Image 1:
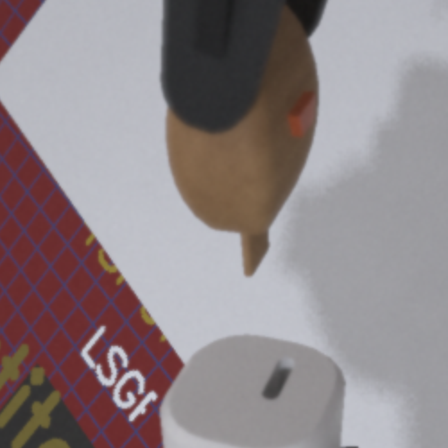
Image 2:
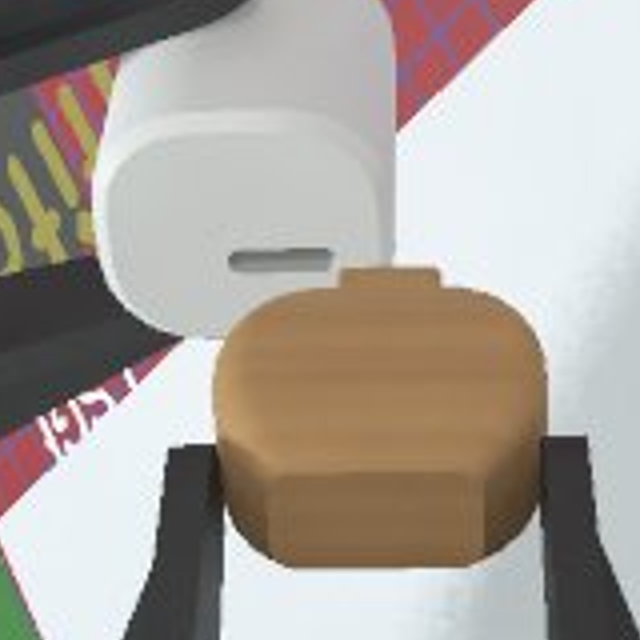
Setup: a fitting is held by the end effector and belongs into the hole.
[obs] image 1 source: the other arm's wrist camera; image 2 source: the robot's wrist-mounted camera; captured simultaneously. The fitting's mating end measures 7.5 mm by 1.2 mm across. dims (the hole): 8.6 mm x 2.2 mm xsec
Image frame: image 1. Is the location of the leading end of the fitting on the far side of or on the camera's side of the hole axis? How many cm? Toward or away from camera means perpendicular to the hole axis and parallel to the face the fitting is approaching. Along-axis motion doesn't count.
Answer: Far side, 1.0 cm

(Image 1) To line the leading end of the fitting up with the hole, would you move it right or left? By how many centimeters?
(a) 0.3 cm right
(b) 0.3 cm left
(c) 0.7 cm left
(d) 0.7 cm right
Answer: a

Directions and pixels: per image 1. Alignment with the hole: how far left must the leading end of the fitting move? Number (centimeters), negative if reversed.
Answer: -0.3

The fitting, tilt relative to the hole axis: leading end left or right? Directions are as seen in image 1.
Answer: Right
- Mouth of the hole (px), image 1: [278, 378]
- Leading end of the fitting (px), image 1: [257, 261]
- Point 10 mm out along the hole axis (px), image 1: [279, 313]
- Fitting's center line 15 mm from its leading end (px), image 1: [248, 150]
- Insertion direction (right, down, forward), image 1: [0.01, 0.74, 0.67]
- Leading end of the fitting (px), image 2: [389, 273]
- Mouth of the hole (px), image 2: [282, 260]
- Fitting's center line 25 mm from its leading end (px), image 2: [377, 479]
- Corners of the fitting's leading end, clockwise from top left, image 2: [338, 267], [440, 265], [440, 279], [339, 281]
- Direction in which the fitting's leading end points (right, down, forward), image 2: [0.04, -0.57, 0.82]
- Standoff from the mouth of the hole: 1.1 cm
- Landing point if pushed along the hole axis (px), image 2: [390, 194]
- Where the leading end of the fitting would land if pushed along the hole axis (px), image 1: [257, 329]

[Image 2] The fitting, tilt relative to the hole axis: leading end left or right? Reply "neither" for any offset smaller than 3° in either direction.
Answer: neither

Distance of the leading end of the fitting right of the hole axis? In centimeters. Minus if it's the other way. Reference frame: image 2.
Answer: +0.8

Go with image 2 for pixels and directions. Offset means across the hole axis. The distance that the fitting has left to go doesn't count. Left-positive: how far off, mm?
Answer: -8 mm
